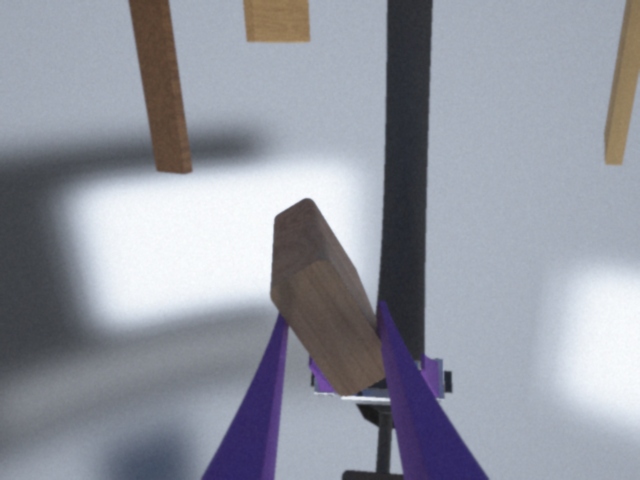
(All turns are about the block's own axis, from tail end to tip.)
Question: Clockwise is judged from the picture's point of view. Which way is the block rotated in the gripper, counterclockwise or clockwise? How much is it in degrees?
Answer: Counterclockwise, 31°
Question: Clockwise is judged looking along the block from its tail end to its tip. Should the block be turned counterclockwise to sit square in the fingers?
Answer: No
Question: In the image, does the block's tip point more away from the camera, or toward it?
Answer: Away
